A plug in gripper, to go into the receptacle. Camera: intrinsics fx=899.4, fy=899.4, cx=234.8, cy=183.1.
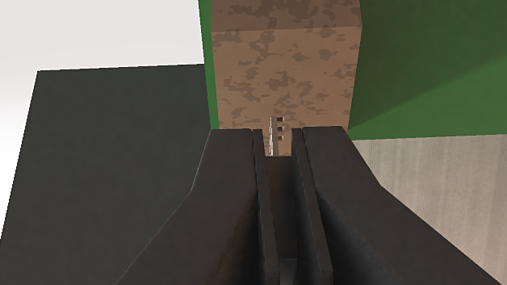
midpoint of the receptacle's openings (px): x=278, y=129
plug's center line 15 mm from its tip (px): x=278, y=229
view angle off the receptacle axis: 57°
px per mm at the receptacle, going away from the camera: 3.7
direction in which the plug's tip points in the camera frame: [-0.03, -0.88, 0.48]
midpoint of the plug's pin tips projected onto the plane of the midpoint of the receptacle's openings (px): x=270, y=83
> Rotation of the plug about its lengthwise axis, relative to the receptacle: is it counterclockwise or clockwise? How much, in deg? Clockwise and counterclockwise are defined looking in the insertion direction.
1° clockwise
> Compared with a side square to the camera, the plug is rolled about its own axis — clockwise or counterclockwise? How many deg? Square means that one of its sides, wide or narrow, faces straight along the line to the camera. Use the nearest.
4° clockwise
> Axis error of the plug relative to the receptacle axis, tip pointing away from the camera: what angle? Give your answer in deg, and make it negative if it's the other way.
-1
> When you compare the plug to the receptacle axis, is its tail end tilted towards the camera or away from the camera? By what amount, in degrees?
1° away
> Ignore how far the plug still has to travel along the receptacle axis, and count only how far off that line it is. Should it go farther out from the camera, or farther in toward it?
Farther out from the camera, 11.6 mm.
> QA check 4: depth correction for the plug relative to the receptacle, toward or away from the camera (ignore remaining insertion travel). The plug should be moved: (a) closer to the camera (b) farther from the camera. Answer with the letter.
b
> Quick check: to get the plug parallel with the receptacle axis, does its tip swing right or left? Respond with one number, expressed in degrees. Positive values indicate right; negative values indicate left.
0
